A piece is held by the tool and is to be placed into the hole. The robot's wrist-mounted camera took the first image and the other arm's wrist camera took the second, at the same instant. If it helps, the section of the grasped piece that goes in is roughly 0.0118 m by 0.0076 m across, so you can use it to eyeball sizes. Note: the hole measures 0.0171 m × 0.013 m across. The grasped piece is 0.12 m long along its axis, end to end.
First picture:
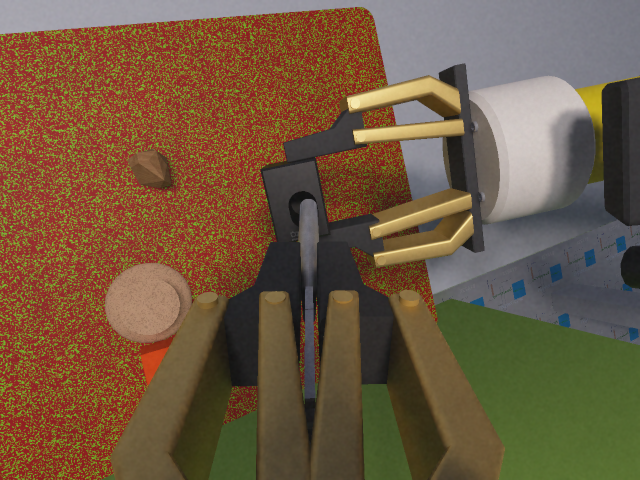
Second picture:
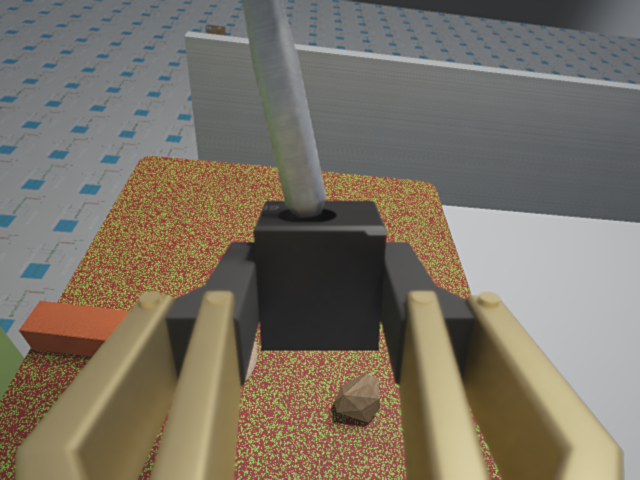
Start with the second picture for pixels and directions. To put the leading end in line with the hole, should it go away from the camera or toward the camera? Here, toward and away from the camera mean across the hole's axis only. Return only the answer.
Away

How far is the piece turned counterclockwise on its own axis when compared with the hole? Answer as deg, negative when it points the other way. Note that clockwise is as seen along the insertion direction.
-11.0

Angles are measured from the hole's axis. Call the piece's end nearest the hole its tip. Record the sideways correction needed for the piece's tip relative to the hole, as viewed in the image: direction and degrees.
Left, 11.3°

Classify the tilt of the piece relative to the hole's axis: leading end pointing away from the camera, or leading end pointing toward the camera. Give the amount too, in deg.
Toward, 4.2°

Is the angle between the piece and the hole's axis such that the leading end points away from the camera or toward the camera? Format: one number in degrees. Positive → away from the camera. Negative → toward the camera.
-4.2

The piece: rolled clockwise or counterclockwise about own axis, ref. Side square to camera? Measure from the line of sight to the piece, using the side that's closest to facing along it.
Clockwise

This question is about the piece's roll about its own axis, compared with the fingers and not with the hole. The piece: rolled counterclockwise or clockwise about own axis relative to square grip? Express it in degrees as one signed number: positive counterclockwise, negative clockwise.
0.0
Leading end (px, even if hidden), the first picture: (308, 208)
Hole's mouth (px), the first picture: (303, 209)
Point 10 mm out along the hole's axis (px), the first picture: (304, 213)
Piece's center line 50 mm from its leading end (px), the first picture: (308, 260)
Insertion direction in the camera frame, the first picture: [-0.06, -0.23, 0.97]
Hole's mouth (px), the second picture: (307, 214)
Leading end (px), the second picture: (308, 214)
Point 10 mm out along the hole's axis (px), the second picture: (306, 181)
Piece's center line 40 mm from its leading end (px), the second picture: (275, 64)
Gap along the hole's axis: 0.9 mm
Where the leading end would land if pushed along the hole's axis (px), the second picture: (308, 217)
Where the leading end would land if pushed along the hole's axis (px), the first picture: (308, 207)
